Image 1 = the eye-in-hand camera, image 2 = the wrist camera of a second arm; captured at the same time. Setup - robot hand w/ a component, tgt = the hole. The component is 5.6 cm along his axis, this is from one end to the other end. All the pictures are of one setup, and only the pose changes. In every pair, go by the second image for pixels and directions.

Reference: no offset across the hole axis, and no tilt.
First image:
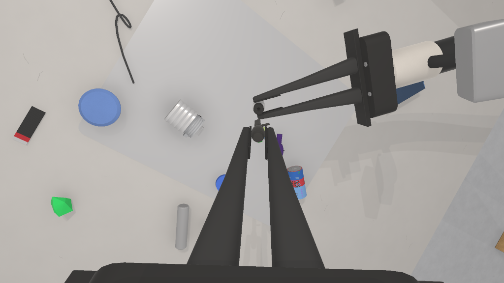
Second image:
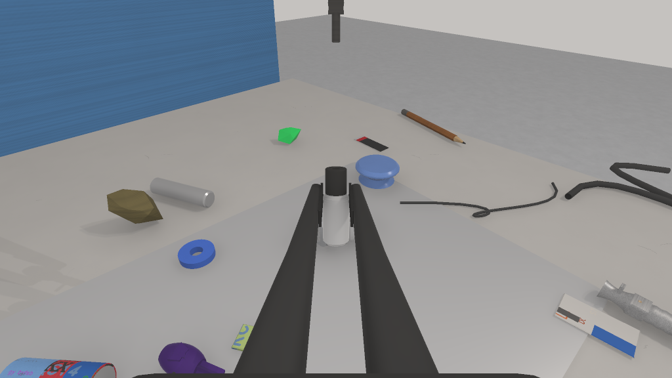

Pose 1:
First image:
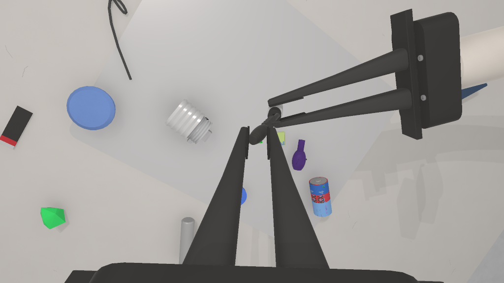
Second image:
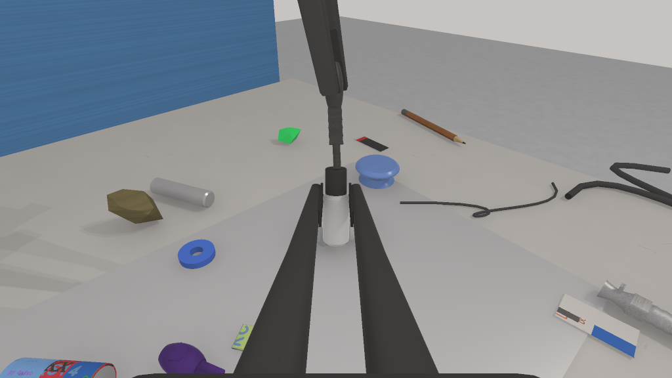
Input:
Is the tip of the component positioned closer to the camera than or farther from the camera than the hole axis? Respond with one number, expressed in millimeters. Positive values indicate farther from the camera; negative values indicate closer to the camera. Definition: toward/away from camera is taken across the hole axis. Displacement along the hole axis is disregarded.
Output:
-3.3
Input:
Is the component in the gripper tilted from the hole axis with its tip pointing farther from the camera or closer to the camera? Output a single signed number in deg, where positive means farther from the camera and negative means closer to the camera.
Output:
-18

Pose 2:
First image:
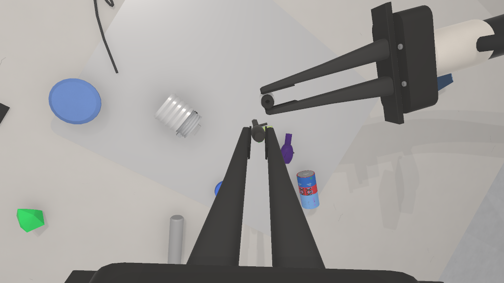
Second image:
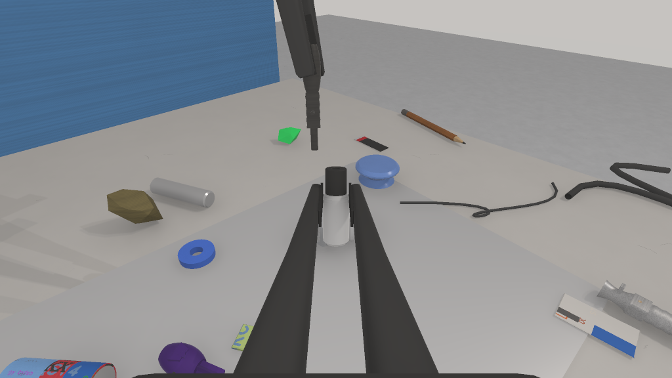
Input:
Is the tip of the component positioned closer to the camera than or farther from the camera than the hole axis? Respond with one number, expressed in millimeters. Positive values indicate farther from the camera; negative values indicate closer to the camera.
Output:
15.8
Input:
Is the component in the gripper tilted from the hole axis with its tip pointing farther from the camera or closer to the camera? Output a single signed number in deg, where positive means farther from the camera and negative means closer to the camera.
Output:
4

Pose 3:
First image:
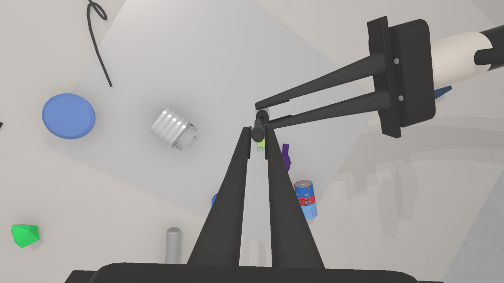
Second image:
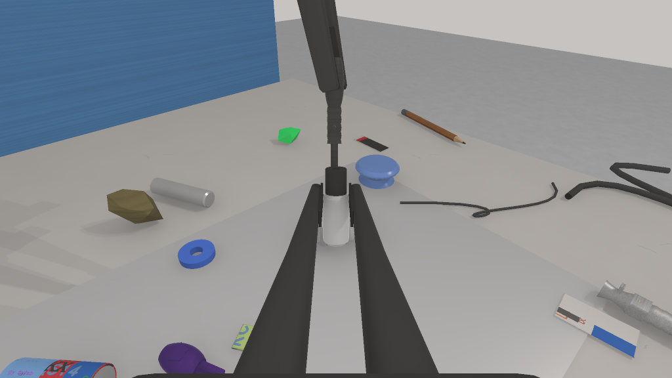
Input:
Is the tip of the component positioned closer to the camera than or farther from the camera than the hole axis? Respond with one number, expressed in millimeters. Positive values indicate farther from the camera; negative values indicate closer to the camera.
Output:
4.0
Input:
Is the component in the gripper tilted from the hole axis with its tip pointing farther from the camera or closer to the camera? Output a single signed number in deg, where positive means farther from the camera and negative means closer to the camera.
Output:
0
